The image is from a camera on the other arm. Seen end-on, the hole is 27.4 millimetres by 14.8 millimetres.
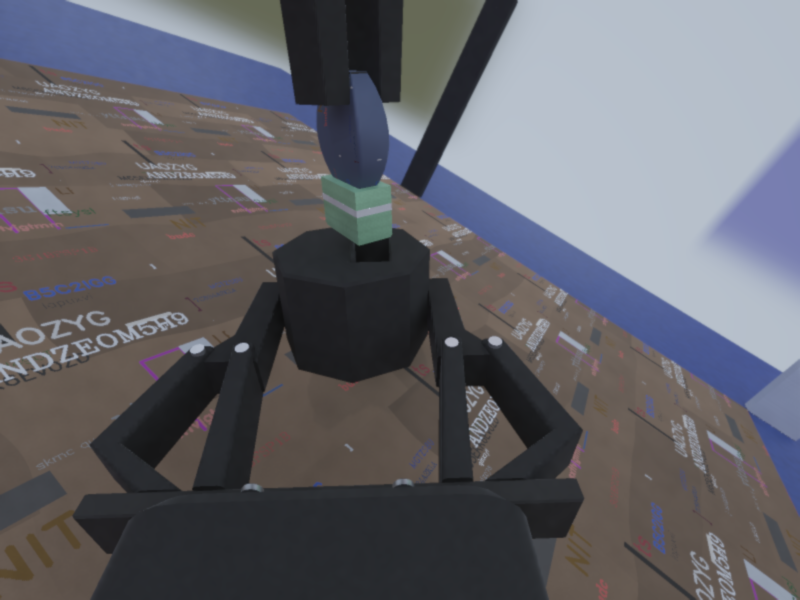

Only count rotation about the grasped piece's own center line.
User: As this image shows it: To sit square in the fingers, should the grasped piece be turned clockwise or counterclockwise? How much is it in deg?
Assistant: Counterclockwise, 14°
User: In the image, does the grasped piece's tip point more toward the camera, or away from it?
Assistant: Away
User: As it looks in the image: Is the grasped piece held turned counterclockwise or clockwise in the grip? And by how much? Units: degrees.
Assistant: Clockwise, 14°
